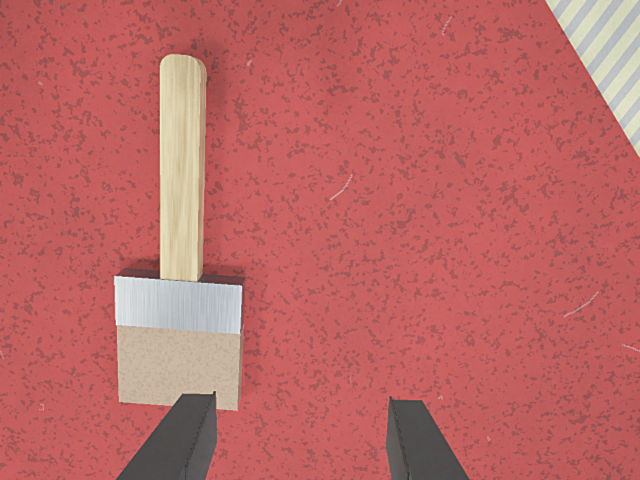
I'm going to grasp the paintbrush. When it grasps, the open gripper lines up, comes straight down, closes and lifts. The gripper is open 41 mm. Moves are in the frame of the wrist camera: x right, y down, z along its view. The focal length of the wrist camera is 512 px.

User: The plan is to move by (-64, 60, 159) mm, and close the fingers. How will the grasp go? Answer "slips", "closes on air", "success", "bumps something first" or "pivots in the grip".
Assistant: closes on air
